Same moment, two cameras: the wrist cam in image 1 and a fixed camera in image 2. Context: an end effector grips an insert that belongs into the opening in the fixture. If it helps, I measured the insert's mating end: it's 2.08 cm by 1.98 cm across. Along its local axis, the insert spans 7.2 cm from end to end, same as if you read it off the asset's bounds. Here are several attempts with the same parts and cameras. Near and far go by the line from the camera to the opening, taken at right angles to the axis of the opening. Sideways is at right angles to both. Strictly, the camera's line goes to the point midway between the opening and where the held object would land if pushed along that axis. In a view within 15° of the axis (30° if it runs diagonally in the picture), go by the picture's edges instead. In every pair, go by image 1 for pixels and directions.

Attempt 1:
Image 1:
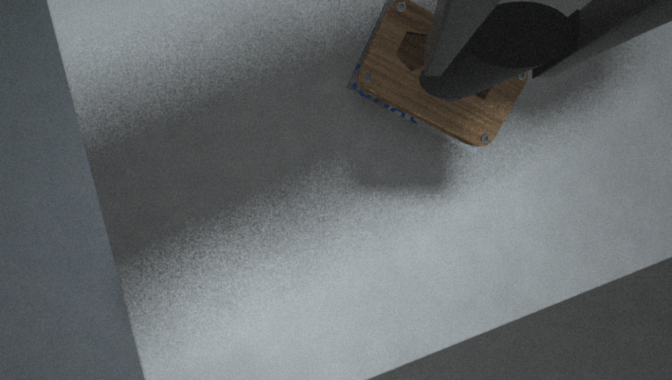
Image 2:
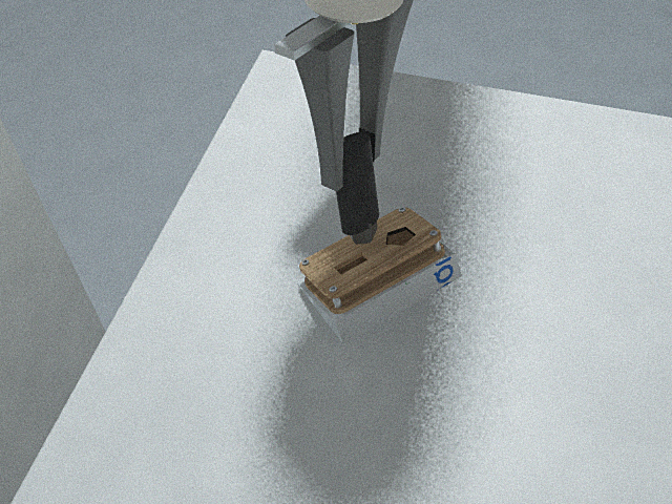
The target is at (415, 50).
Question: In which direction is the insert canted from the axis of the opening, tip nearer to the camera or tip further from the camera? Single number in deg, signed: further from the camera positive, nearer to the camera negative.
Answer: 2
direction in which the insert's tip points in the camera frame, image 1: [0.04, -0.14, 0.99]

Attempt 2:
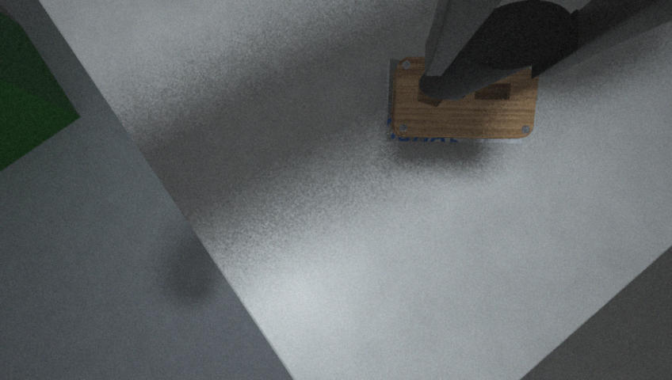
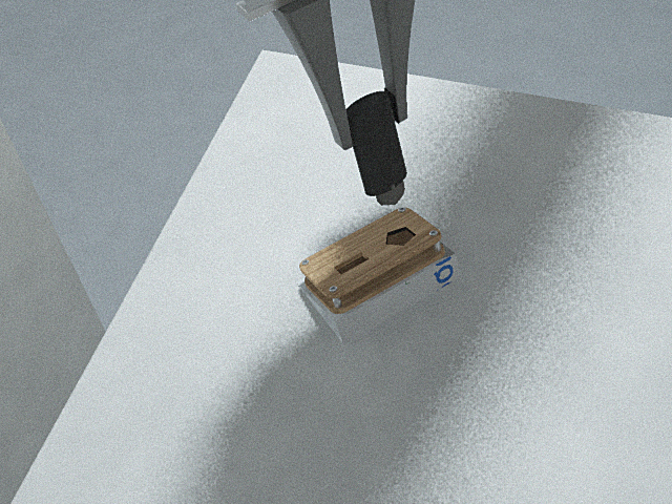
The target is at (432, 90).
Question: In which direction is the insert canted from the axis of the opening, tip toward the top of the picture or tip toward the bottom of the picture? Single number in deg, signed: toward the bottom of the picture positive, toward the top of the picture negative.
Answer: 0
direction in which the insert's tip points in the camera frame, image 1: [0.04, -0.14, 0.99]
